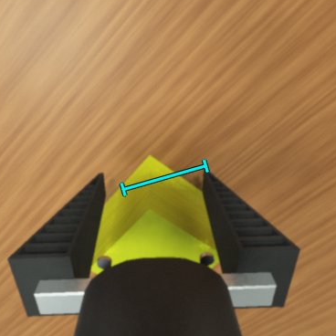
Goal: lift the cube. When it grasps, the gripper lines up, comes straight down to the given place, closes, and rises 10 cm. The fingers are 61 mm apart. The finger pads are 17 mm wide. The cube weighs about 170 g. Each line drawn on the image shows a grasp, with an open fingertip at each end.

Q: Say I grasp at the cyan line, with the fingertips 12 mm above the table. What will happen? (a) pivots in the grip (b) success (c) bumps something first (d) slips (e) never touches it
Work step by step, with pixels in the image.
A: Open fingertips: (123, 189) and (205, 165)
Way in: a finger hits the cube at (116, 241).
Answer: c
